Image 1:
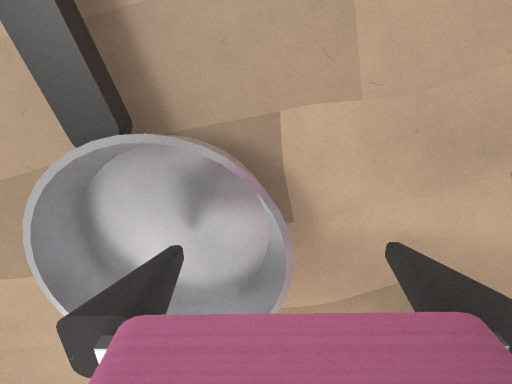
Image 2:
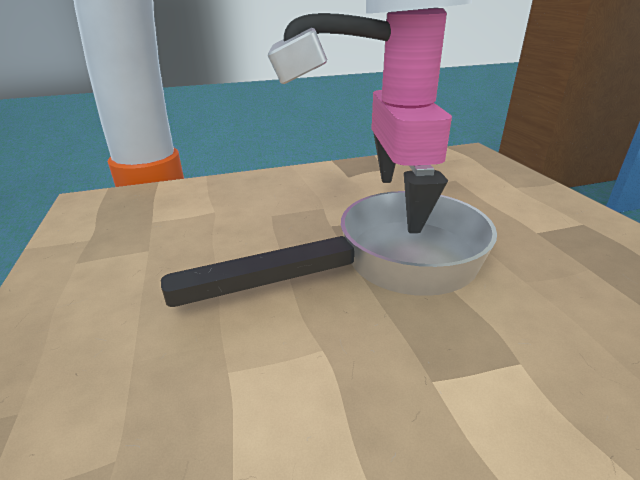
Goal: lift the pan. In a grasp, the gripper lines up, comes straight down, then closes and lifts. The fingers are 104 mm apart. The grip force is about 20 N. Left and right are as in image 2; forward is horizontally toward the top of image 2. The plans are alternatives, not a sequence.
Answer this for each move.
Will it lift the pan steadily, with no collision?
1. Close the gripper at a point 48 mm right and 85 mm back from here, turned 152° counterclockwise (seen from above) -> No
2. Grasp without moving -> No
